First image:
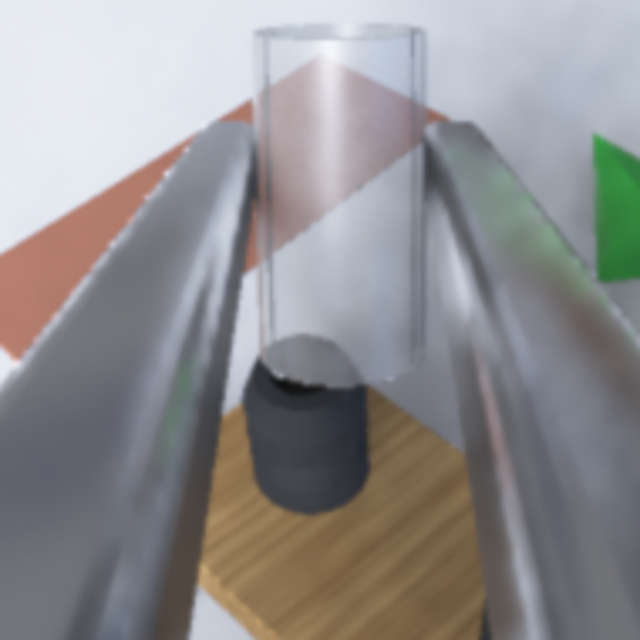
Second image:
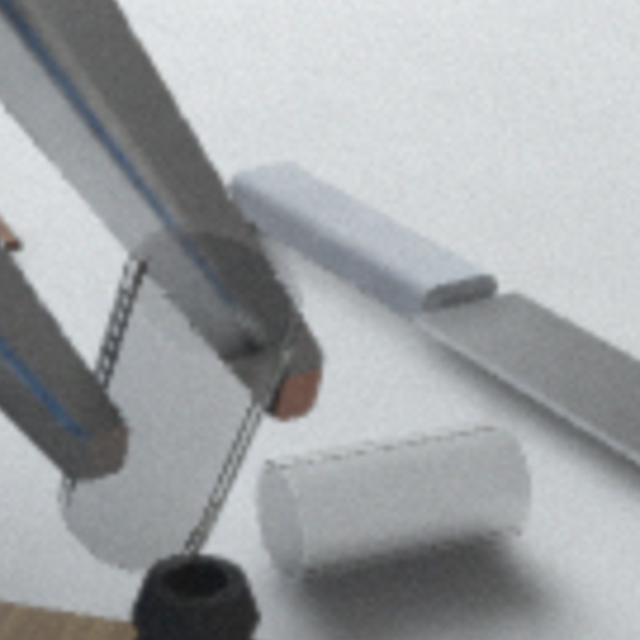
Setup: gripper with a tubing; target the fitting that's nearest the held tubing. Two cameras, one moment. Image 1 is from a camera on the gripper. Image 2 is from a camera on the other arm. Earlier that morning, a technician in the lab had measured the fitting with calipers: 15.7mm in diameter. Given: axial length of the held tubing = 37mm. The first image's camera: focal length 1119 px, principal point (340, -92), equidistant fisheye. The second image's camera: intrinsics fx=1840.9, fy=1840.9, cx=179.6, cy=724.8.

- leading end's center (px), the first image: (343, 355)
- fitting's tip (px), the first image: (302, 371)
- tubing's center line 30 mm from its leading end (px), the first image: (339, 94)
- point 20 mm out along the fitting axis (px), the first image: (291, 258)
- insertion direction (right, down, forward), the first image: [0.04, 0.89, 0.46]
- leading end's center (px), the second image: (136, 505)
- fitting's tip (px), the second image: (195, 579)
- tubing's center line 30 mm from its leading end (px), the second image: (197, 339)
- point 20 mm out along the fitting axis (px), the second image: (198, 426)
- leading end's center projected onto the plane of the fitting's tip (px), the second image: (136, 572)
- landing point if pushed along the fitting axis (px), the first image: (345, 402)
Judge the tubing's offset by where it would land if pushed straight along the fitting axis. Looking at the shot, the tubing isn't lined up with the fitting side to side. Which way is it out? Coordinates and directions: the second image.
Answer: Left
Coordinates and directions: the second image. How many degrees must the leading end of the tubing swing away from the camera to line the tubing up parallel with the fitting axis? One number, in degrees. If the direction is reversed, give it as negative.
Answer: -25
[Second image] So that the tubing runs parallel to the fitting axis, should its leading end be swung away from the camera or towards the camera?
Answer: towards
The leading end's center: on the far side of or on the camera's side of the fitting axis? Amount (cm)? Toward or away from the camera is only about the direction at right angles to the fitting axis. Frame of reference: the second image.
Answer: far side, 0.2 cm
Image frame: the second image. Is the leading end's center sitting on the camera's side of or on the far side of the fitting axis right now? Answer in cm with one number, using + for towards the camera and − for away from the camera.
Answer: -0.2
